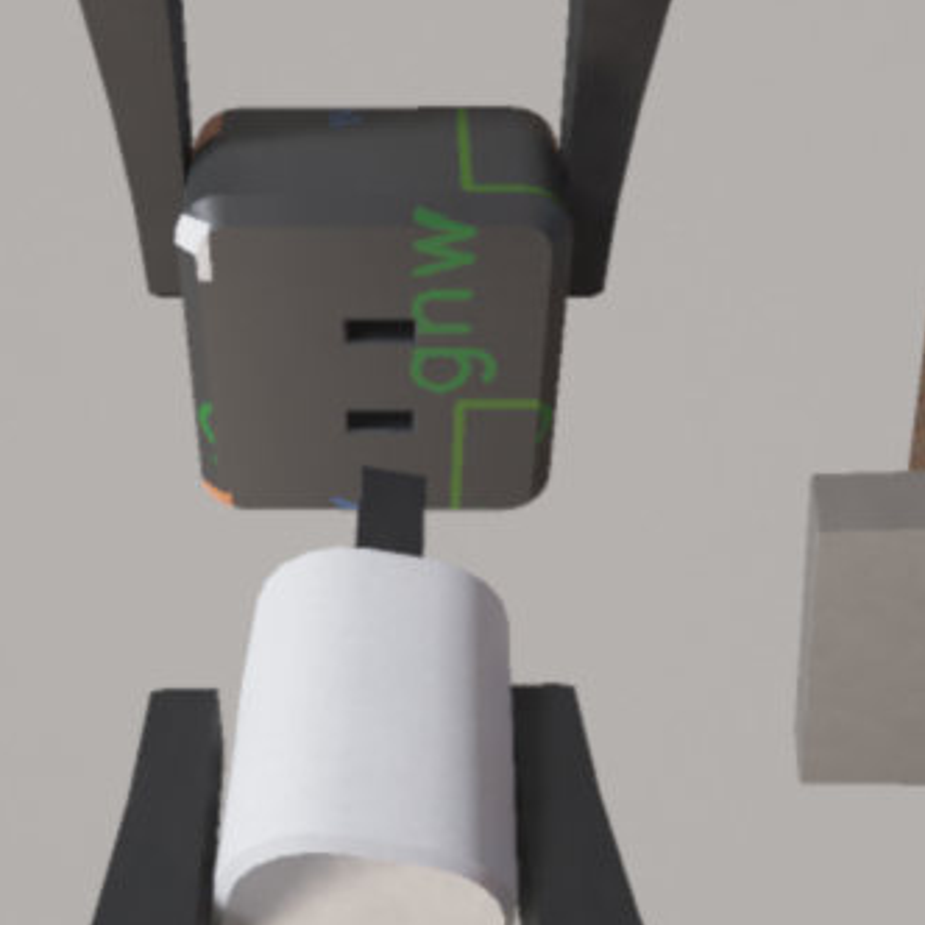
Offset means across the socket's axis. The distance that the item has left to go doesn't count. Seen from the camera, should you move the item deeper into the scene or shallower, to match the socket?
Deeper
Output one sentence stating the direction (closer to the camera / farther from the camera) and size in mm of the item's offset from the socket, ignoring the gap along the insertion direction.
The item is 2.0 mm closer to the camera.
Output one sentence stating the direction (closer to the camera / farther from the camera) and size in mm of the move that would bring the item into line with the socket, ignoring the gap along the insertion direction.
Move it 2.0 mm farther from the camera.
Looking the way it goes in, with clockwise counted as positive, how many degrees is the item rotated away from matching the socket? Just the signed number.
+11
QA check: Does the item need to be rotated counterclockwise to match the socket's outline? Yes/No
Yes
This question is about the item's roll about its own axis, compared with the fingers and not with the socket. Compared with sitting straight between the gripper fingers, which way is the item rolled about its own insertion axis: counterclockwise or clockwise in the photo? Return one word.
clockwise
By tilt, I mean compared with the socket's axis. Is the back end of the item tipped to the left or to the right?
left
